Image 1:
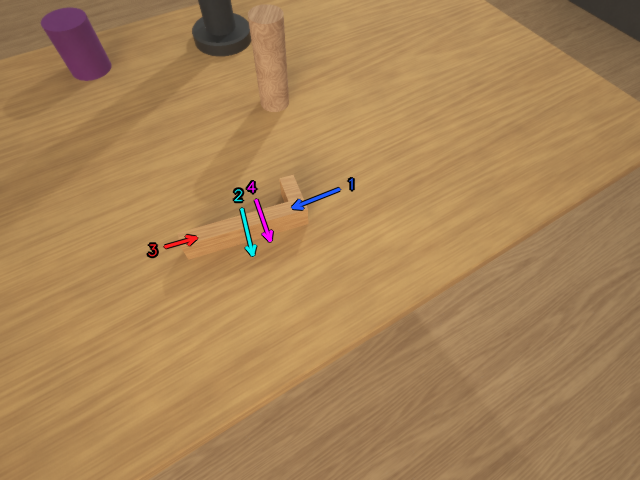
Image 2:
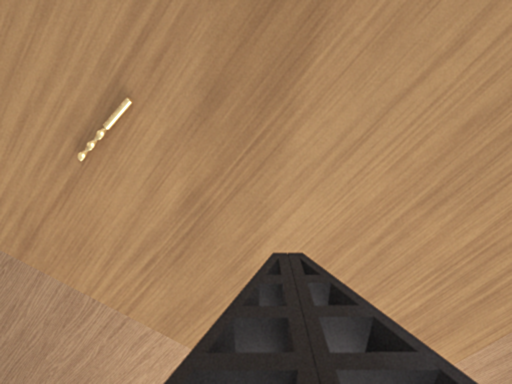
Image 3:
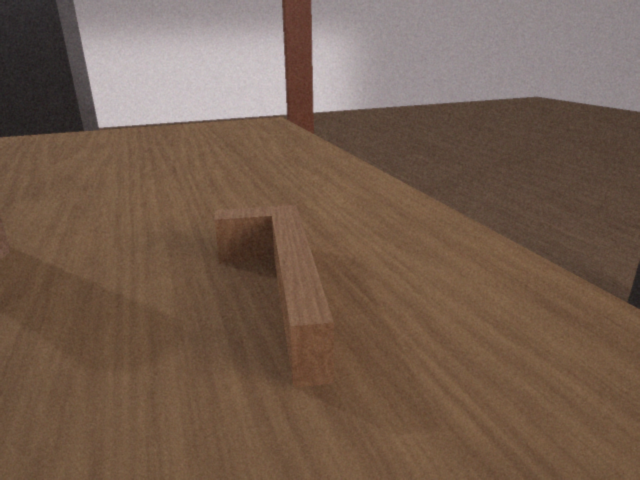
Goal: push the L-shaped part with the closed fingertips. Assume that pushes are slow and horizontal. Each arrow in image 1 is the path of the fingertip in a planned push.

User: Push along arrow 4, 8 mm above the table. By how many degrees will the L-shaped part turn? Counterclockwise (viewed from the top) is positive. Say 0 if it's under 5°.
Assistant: -30
